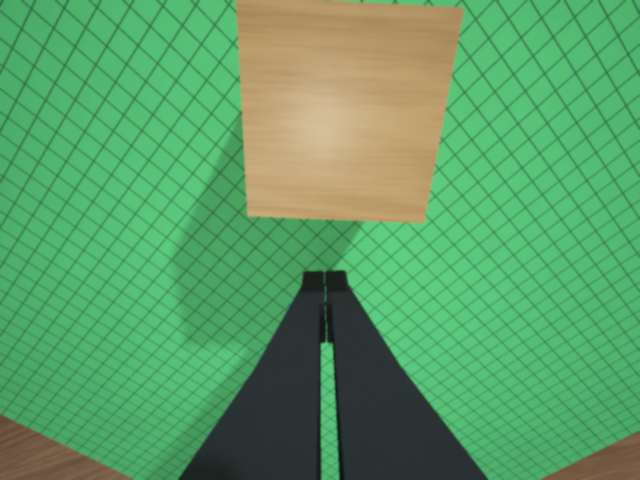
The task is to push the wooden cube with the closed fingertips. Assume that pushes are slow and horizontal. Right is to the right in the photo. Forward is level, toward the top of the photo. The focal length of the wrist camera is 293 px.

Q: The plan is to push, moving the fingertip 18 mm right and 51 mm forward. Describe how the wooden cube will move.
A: It slides, and turns counterclockwise by about 10° (seen from above).

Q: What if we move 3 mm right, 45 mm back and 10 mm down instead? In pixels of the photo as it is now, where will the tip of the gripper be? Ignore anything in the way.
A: (329, 350)
